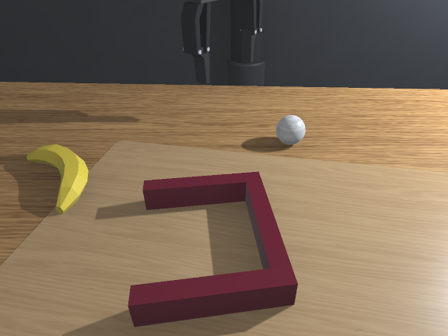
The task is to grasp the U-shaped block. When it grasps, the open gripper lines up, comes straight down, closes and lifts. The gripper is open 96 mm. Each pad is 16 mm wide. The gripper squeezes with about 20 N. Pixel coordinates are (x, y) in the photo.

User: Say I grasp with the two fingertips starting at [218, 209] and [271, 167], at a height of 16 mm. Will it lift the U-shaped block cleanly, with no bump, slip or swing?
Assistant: Yes
